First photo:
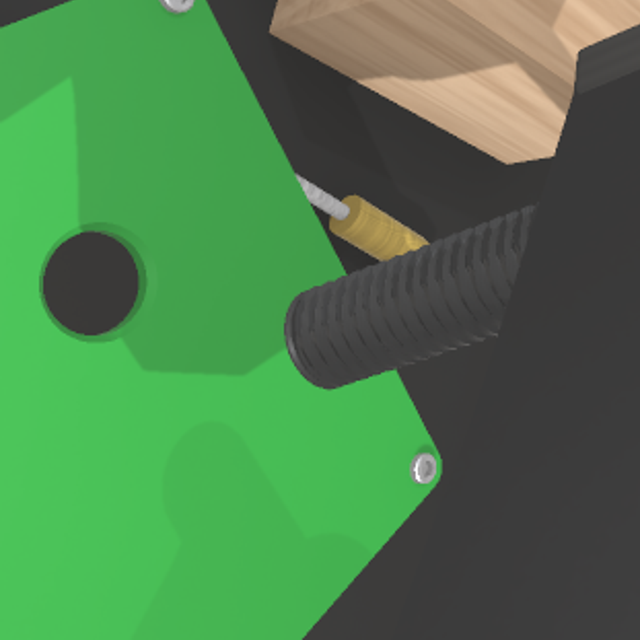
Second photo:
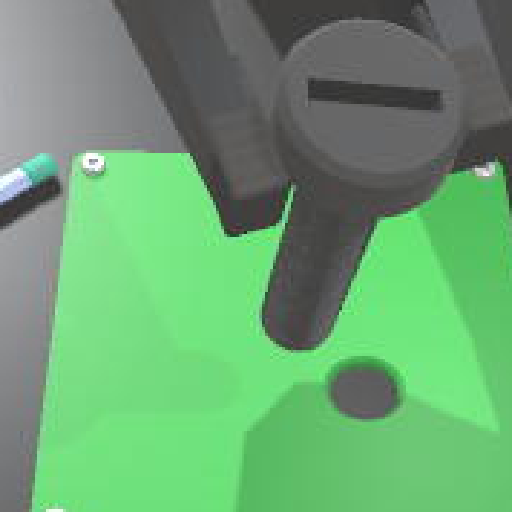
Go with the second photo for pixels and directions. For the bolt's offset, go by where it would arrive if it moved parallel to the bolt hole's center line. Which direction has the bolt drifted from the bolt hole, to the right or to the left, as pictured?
It has drifted to the left.

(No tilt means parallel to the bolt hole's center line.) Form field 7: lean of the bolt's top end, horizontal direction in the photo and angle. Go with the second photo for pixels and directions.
Right, 7.6°

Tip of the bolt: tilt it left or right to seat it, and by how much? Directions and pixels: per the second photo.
Right by 7.6°

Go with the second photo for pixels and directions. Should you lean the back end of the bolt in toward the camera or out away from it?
away

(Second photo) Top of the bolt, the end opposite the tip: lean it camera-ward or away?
Away

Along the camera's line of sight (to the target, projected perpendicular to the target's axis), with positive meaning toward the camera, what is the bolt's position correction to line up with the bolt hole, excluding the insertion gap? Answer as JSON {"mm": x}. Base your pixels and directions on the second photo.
{"mm": -9.0}

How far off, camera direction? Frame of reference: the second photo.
9.0 mm too close to the camera.

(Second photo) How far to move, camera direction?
9.0 mm away from the camera.
